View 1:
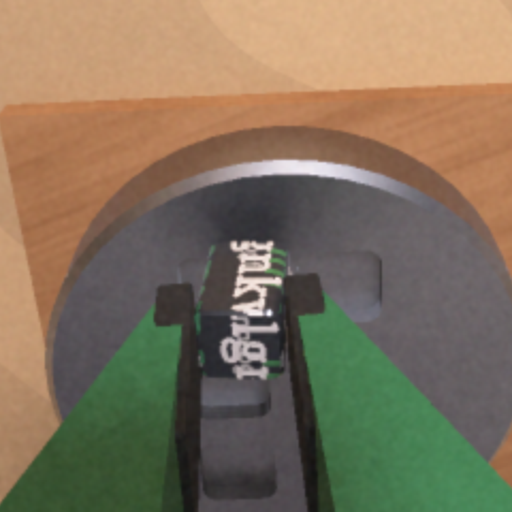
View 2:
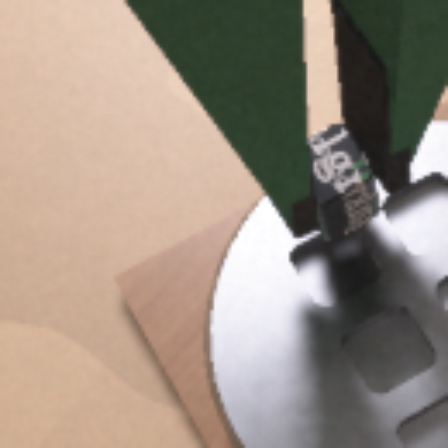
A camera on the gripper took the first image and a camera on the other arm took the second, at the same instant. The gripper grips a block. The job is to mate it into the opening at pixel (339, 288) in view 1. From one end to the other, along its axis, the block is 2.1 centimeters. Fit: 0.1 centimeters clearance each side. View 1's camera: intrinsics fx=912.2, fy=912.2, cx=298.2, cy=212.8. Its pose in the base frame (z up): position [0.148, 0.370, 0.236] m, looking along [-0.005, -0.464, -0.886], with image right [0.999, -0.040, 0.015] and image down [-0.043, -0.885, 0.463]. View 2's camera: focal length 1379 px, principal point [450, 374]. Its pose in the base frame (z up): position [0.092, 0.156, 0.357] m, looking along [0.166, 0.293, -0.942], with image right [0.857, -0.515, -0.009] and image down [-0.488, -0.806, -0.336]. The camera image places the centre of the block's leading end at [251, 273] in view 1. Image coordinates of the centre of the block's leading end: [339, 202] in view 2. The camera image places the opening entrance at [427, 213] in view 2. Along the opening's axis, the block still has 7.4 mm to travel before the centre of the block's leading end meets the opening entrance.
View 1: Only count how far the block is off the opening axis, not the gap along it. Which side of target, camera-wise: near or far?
Near.
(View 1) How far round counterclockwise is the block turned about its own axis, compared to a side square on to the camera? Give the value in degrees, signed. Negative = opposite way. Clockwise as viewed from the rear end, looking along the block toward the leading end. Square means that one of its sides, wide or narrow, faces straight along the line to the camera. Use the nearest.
12
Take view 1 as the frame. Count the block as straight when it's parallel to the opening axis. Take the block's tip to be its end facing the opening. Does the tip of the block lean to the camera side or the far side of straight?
It leans to the camera side, by 4°.
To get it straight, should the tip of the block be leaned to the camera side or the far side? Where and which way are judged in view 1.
Lean it 4° to the far side.
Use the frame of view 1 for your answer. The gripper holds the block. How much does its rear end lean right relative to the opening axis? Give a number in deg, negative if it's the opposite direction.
-4
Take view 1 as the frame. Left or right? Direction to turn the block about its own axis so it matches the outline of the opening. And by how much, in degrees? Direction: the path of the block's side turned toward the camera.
0°
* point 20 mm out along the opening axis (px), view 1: [346, 349]
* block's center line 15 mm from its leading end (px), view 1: [243, 325]
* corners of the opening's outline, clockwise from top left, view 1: [296, 253], [382, 249], [381, 321], [299, 324]
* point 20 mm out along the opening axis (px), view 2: [425, 169]
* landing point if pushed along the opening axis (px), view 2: [342, 217]
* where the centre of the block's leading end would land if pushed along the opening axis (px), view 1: [253, 253]
